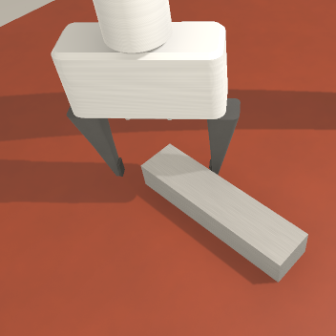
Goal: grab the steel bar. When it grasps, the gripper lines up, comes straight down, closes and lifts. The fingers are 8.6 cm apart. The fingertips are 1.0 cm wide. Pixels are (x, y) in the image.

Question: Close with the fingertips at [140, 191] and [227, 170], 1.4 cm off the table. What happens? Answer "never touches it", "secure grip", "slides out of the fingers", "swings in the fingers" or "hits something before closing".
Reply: swings in the fingers
